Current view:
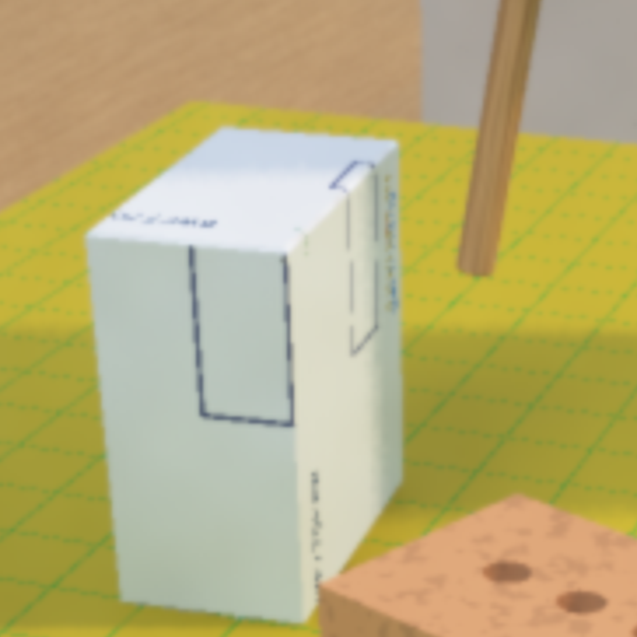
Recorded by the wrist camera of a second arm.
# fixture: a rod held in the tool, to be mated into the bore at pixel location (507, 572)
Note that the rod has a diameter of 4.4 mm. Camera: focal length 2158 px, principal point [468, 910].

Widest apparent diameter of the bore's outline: 50 px
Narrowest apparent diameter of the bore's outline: 22 px
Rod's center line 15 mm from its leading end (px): [497, 134]

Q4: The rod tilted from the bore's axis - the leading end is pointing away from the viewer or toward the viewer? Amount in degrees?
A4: 4 degrees toward

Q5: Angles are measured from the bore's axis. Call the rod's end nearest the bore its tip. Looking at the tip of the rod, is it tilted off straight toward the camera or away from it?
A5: Toward
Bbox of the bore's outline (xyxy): [482, 561, 532, 583]
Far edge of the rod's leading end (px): [474, 266]

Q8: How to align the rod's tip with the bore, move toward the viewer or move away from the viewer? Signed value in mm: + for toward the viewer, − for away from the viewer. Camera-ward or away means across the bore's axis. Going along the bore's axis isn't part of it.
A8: -0.7

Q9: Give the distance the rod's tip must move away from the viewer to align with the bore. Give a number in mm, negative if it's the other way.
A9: 0.7
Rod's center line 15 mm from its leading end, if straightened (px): [475, 134]
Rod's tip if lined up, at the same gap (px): [512, 269]
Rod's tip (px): [474, 271]
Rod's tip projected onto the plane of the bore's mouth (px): [472, 574]

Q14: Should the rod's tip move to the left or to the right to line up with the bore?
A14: Right

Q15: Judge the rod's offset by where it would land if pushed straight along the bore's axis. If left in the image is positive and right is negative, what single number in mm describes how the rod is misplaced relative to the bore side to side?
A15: +4.2 mm
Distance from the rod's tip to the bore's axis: 4.3 mm
